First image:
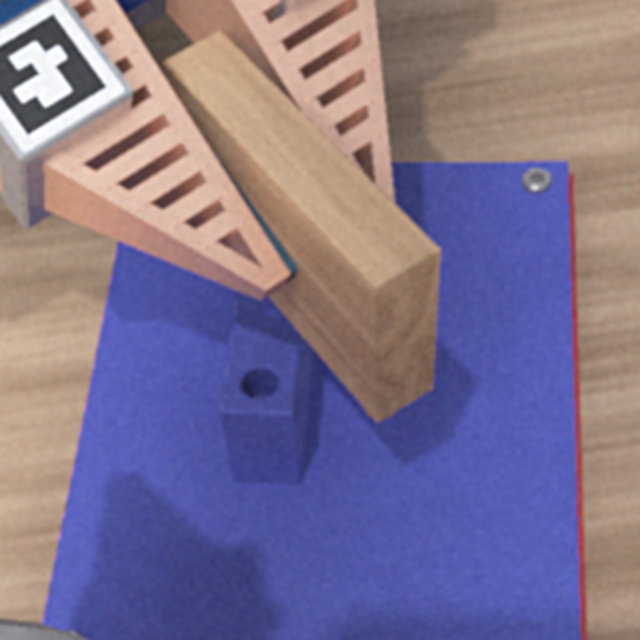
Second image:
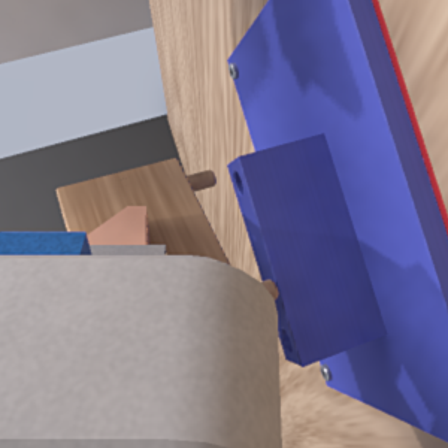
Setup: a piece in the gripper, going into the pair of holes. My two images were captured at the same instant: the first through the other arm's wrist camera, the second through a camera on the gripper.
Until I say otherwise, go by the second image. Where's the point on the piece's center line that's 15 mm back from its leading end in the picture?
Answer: (181, 247)
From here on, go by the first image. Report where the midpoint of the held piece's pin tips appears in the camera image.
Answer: (308, 325)
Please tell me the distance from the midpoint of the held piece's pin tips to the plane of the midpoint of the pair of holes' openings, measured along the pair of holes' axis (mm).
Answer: 1 mm
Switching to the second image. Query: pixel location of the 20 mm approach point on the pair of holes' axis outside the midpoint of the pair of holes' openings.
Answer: (177, 289)
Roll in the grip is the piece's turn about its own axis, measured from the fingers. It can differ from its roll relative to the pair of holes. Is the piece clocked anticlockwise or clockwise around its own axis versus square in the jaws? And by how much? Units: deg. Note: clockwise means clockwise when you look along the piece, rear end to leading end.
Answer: clockwise, 4°
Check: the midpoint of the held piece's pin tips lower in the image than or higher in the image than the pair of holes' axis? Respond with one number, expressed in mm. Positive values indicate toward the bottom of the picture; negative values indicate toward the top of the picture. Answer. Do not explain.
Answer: -9
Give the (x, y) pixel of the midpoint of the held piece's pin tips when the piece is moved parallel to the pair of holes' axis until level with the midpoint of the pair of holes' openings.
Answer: (244, 227)
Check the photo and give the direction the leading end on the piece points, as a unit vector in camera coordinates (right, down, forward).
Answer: [0.92, -0.25, 0.31]
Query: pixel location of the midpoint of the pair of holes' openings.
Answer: (262, 261)
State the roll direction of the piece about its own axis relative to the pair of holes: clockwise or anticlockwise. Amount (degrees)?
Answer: anticlockwise, 38°
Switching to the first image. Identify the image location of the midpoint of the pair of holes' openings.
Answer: (271, 283)
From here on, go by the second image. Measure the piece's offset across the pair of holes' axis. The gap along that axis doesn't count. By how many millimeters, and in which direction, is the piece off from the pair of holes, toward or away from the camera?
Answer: 6 mm away from the camera
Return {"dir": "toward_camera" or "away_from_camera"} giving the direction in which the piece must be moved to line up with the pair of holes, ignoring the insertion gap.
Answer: {"dir": "toward_camera"}
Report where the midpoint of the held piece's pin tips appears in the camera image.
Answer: (242, 228)
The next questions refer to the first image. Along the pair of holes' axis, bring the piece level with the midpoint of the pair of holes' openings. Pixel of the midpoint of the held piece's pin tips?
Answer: (308, 327)
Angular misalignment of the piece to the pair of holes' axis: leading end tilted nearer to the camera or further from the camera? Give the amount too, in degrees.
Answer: 0°
